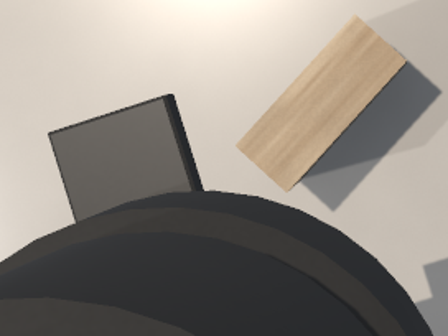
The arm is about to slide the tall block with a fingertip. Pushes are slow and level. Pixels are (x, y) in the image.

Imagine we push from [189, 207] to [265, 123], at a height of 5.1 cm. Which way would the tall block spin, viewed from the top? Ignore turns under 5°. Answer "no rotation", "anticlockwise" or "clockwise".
clockwise
